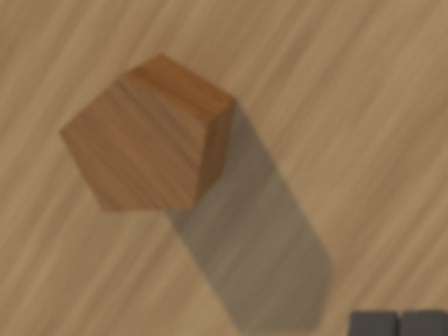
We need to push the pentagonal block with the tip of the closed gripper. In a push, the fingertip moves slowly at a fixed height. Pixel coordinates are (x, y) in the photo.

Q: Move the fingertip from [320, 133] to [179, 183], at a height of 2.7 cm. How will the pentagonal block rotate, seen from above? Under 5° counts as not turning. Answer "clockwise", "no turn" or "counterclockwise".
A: clockwise
